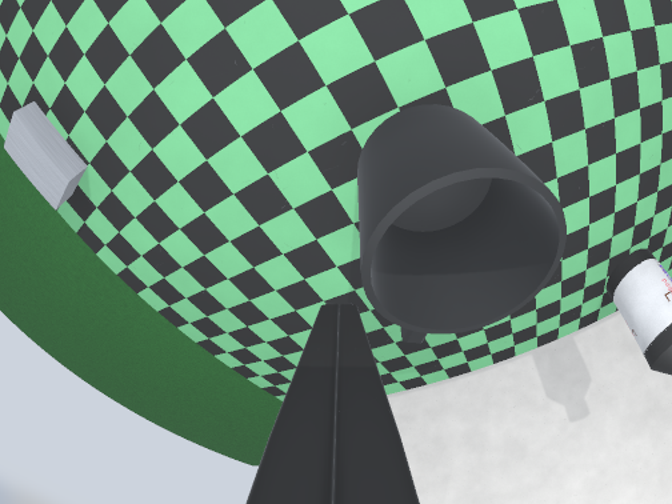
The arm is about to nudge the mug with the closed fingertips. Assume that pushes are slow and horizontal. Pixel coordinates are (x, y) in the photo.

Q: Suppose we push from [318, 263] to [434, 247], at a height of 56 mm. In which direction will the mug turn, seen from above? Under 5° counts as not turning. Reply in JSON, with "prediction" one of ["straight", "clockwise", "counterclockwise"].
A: {"prediction": "straight"}
